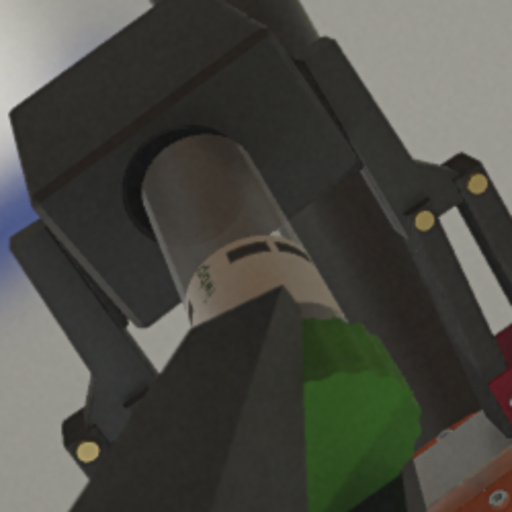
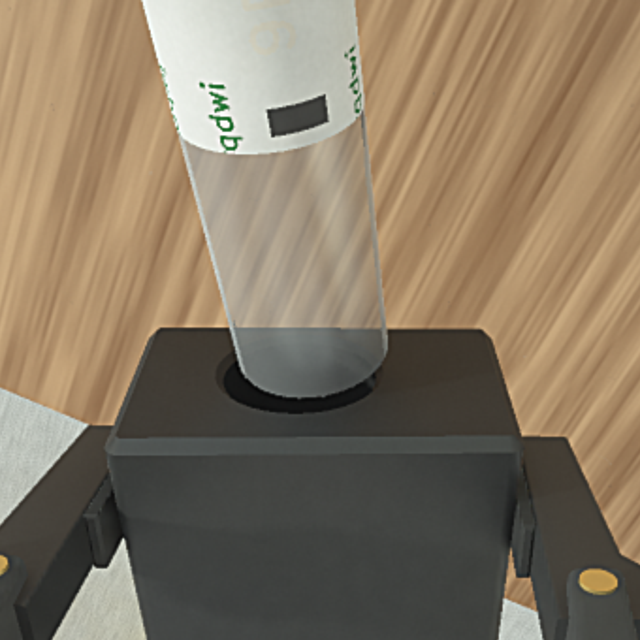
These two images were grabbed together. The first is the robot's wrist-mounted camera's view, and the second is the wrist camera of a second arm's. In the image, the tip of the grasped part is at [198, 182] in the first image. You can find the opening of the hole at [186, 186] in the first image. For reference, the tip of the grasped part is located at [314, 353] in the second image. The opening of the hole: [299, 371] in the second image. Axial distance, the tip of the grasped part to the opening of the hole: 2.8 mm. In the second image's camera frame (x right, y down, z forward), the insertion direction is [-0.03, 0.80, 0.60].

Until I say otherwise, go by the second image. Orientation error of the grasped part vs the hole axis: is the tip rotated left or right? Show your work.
Tip at [314, 353]
30 mm back along its center line: [279, 163]
If it were straight, that would be at [306, 145]
The difference has a component of 26.8 px left
At about 7.84 px/mm, that's 26.8 / 7.84 = 3.4 mm
Its tail end leans asin(3.4 / 30) = 7° that way, so its tip points right
=> right

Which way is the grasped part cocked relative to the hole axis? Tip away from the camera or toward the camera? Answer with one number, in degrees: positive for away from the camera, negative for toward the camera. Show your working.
If it were straight, the grasped part would be seen about 63° from end-on
It's seen about 53° from end-on
Its tail end leans 63 - 53 = 10° toward the camera, so its tip points away from the camera
=> 10
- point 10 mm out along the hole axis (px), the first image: [198, 202]
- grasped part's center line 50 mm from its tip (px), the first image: [275, 341]
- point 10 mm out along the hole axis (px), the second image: [296, 310]
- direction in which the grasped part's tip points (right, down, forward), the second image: [0.06, 0.66, 0.75]
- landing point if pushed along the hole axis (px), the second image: [314, 369]
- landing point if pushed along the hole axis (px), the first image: [195, 178]

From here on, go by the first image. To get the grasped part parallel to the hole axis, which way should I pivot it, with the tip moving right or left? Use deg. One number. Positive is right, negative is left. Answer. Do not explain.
1
